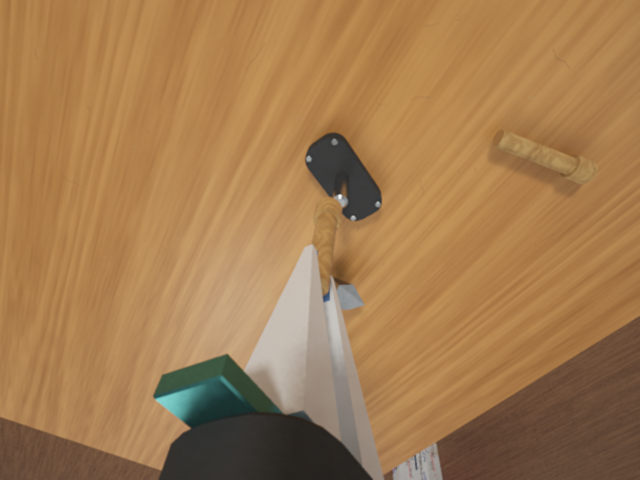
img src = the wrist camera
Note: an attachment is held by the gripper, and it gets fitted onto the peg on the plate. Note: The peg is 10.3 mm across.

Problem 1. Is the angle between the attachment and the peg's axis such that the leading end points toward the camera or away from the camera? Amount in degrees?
Toward, 1°
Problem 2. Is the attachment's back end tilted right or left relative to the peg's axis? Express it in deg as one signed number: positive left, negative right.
+1
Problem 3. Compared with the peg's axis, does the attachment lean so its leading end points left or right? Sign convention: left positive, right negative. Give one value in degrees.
-1
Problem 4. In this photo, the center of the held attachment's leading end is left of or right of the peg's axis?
Left
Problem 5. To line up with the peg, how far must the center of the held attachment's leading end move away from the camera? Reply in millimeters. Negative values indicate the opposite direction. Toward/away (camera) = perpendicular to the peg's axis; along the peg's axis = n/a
+1.8
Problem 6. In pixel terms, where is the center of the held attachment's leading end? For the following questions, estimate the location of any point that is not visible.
[328, 208]
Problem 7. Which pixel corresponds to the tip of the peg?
[339, 203]
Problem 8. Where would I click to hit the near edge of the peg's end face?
[340, 198]
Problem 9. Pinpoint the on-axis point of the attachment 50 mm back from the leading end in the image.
[320, 257]
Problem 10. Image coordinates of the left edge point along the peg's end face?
[334, 202]
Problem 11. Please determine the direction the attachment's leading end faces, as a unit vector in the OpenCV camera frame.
[0.10, -0.56, 0.82]
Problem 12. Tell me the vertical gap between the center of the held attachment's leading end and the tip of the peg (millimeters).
12.1 mm
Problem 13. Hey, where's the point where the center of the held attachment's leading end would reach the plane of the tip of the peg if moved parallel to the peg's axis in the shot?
[330, 199]
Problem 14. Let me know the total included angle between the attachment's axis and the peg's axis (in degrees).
1°
